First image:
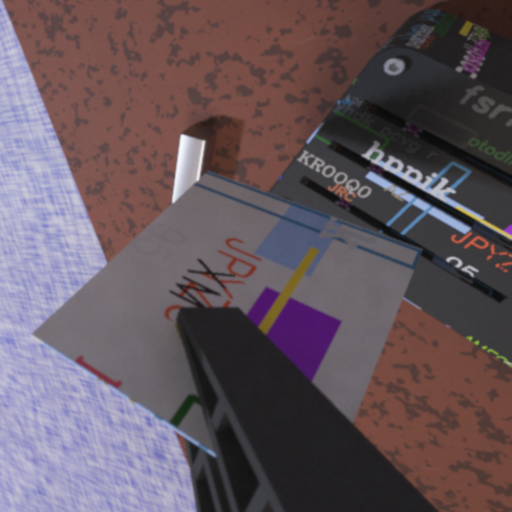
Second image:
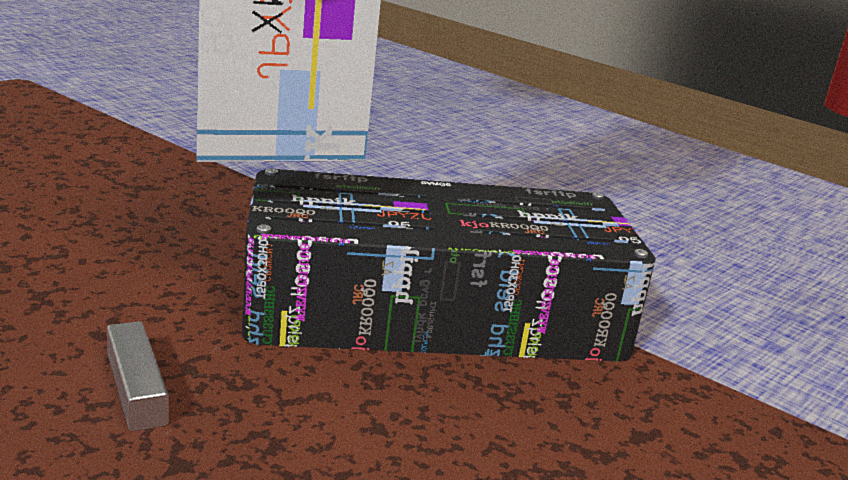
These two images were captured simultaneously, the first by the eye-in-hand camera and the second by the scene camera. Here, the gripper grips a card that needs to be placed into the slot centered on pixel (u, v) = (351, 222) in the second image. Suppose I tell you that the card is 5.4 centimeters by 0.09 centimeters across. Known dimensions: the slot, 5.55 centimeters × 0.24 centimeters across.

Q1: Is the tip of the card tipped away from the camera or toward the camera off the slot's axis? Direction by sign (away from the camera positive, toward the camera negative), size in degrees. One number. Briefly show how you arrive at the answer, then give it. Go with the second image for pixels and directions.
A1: Tip at [283, 161]
30 mm back along its center line: [289, 67]
If it were straight, that would be at [289, 68]
The difference has a component of 0.6 px away from the camera
At about 0.82 px/mm, that's 0.6 / 0.82 = 0.7 mm
Its back end leans asin(0.7 / 30) = 1° that way, so its tip points toward the camera
So: -1

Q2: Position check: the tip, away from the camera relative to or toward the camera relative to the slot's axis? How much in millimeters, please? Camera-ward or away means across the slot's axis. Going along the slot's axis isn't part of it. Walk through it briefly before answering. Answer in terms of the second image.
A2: The second image: tip at [283, 161], slot at [351, 222]
The first image: tip at [304, 207], slot at [396, 235]
Let g be the gap along the axis, d the offset away from the second image's camera, and s the offset to the right in the second image
s ≈ -23.1 mm
In the second image it looks 17.4 mm out along the axis: 0.92 g + 0.4 d + 0.02 s = 17.4
In the first image it looks 0.9 mm out along the axis: 0.52 g - 0.82 d + 0.26 s = 0.9
Solving: g = 18.1 mm, d = 3.0 mm
So: 3.0 mm away

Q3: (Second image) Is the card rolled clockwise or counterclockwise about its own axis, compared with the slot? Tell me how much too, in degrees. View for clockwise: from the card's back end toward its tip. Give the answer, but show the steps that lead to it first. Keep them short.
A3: Across its tip, its midline runs from [201, 161] to [360, 160]
Matched to the slot, that would run from [200, 154] to [364, 167]
So it's rolled about 15° counterclockwise
So: 15 degrees counterclockwise

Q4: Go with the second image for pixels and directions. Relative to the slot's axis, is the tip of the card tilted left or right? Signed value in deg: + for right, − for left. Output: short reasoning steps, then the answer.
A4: Tip at [283, 161]
30 mm back along its center line: [289, 67]
If it were straight, that would be at [289, 68]
The difference has a component of 0.0 px right
At about 3.34 px/mm, that's 0.0 / 3.34 = 0.0 mm
Its back end leans asin(0.0 / 30) = 0° that way
So: 0
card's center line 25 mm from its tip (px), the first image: [271, 251]
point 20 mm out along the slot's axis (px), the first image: [377, 272]
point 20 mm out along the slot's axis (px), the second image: [356, 165]
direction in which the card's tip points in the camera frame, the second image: [-0.12, 0.91, 0.39]
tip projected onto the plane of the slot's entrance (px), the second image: [280, 213]
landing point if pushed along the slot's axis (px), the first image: [324, 179]

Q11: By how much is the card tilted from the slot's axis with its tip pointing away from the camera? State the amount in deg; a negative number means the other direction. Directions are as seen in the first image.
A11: 1

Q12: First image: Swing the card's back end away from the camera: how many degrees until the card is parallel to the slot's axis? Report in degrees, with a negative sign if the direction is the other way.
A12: 1
